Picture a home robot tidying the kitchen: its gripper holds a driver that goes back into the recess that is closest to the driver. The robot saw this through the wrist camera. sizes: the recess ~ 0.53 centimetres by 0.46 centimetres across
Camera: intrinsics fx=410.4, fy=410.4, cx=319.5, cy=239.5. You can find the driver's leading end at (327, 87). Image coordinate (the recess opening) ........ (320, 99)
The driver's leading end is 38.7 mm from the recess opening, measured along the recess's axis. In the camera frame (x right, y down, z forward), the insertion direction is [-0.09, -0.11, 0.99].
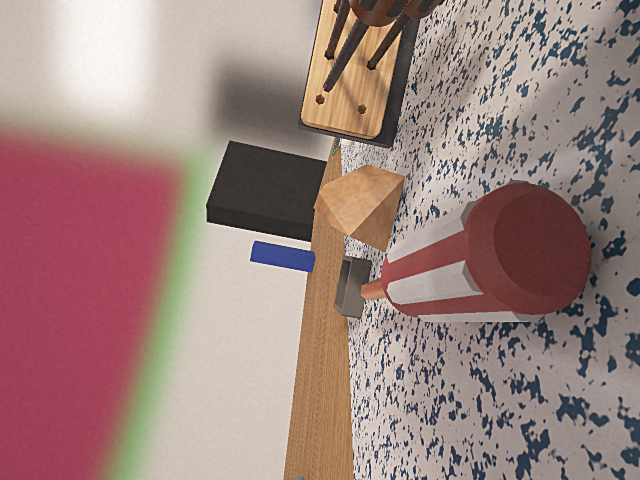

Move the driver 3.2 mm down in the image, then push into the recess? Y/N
No. That move goes the wrong way. Tilt the driver's rear end 3° left, pivoting on its tip. Turn it 22° clockwise, as seen from its rear end. Shift the driver 3.2 mm up in the image. Then push it straight in.
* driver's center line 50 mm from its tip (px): (349, 47)
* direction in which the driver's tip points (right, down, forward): [-0.13, -0.09, 0.99]
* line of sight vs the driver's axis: 18°
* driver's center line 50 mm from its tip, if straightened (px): (343, 50)
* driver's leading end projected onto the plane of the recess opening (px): (319, 105)
